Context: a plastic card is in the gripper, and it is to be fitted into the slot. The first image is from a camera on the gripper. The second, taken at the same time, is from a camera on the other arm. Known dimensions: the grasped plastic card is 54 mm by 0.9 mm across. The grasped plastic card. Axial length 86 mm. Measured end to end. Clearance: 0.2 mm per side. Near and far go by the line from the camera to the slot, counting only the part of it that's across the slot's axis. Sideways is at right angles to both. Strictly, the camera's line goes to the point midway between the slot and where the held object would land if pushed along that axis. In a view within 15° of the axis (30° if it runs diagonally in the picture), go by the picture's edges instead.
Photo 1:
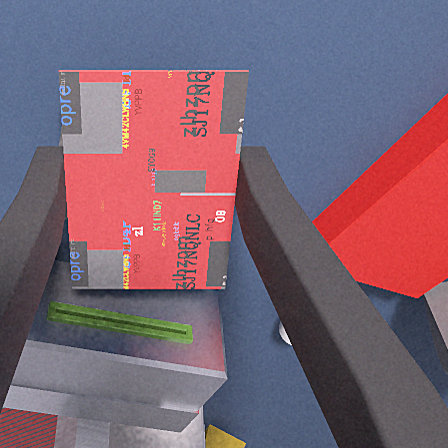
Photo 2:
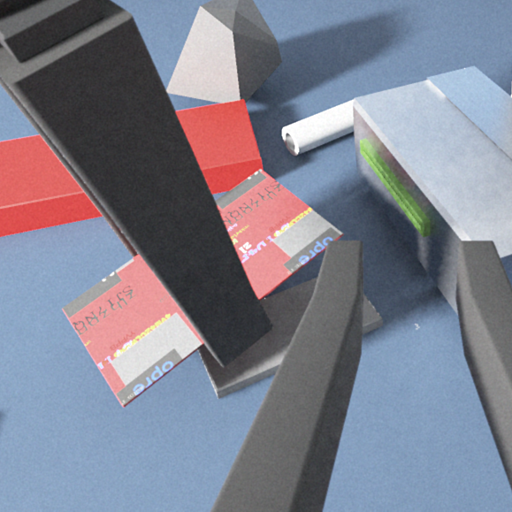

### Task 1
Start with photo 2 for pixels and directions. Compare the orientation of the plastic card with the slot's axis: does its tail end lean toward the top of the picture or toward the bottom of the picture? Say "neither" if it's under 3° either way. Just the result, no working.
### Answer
Down

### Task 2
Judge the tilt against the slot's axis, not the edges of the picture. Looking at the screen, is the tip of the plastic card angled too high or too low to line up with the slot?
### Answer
Too high

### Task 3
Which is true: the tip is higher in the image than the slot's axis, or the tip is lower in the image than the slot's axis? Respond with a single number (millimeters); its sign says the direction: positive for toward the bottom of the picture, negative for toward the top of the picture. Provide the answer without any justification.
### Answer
-4.2

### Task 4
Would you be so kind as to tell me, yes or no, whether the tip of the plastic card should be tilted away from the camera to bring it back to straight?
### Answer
No

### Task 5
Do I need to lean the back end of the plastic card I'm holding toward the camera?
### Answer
No.

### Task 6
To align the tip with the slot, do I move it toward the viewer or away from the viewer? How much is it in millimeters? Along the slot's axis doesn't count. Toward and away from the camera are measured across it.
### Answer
Away, 3.5 mm
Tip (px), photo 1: (148, 288)
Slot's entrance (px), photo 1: (122, 320)
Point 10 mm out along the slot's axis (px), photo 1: (129, 308)
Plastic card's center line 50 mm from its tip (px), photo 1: (151, 173)
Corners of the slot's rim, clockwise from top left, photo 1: (58, 308), (183, 330), (184, 332), (58, 311)
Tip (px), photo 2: (299, 199)
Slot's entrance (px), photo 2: (388, 185)
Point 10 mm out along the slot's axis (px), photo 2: (364, 192)
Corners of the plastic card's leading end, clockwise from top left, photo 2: (262, 170), (340, 231), (341, 232), (263, 171)
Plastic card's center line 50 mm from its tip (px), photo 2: (184, 284)
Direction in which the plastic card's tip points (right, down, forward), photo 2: [0.74, -0.57, 0.36]
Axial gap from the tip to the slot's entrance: 35.7 mm
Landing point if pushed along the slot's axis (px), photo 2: (388, 174)
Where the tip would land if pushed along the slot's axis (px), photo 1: (121, 334)

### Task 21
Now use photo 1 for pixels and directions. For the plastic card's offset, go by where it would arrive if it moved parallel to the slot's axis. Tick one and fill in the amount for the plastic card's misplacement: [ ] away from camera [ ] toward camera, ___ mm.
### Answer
Toward camera, 4.9 mm

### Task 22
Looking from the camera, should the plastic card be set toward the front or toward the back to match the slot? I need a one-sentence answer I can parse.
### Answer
It should be set toward the back.
